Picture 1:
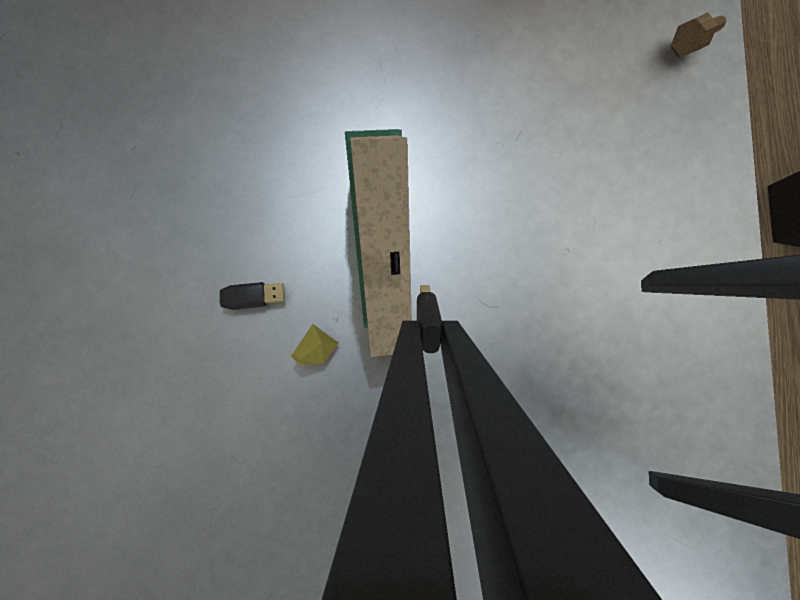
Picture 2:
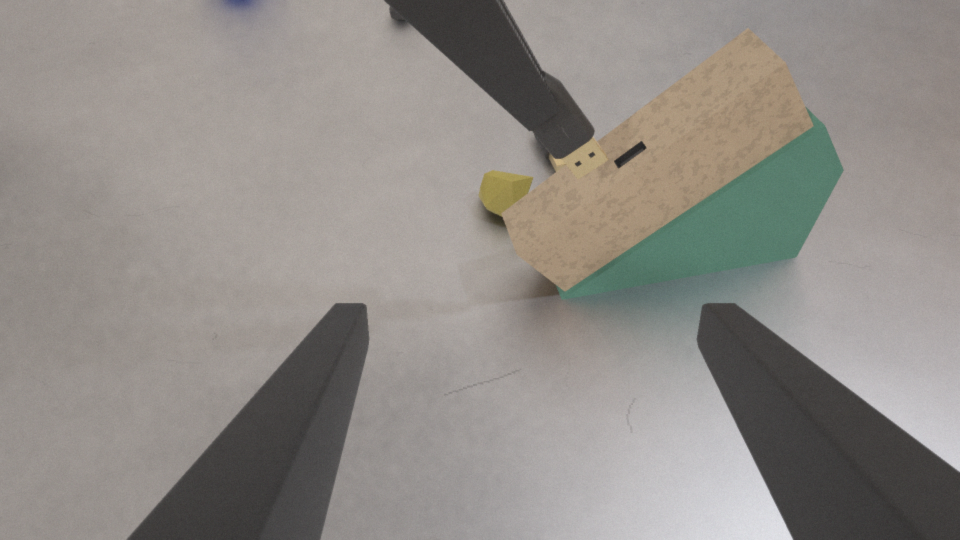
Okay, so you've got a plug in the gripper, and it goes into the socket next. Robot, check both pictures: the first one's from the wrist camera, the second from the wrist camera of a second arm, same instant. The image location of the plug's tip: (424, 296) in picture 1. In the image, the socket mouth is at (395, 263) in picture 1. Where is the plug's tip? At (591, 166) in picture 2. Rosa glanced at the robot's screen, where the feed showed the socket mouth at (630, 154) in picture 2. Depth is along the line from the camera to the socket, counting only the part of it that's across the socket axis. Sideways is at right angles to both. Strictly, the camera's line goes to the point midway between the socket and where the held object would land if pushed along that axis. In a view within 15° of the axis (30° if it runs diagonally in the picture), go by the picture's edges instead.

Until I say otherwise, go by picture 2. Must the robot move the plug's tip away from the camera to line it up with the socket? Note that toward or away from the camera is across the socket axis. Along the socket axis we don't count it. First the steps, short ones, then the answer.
Picture 2: tip at (591, 166), socket at (630, 154)
Picture 1: tip at (424, 296), socket at (395, 263)
Let g be the gap along the axis, d the offset away from picture 2's camera, and s the offset to the right in picture 2
s ≈ -12.3 mm
In picture 2 it looks 5.1 mm out along the axis: 0.7 g + 0.71 d + 0.03 s = 5.1
In picture 1 it looks 7.9 mm across the axis (right is positive): -0.99 d + 0.14 s = 7.9
Solving: g = 17.7 mm, d = -9.7 mm
Answer: yes

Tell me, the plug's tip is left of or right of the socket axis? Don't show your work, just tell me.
left

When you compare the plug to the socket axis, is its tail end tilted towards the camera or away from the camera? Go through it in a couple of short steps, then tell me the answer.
Tip at (591, 166)
20 mm back along its center line: (561, 126)
If it were straight, that would be at (560, 132)
The difference has a component of 5.0 px away from the camera
At about 2.02 px/mm, that's 5.0 / 2.02 = 2.5 mm
Its tail end leans asin(2.5 / 20) = 7° that way, so its tip points towards the camera
Answer: away
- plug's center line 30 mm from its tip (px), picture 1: (429, 328)
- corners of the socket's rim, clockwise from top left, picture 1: (389, 252), (399, 251), (400, 274), (391, 275)
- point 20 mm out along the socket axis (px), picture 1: (400, 279)
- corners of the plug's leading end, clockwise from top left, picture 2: (575, 172), (605, 152), (609, 160), (578, 180)
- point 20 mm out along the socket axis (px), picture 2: (603, 122)
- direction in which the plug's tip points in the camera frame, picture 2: [0.59, 0.54, 0.59]
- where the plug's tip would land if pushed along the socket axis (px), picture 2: (615, 192)
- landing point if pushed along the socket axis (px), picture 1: (417, 281)

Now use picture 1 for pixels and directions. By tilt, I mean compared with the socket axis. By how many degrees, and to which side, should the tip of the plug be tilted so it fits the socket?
6° to the left

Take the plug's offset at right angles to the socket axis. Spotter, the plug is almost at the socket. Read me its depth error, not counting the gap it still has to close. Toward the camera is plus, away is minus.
-14.0 mm

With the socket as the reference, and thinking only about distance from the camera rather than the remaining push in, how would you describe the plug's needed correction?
Closer to the camera
